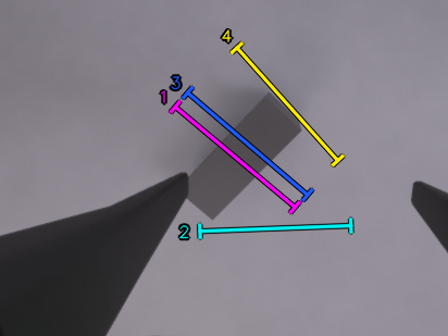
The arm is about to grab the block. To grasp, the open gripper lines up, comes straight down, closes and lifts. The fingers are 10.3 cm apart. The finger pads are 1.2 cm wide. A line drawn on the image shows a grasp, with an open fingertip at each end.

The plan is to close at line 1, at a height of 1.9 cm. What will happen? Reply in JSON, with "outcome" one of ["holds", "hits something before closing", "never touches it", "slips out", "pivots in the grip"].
{"outcome": "holds"}
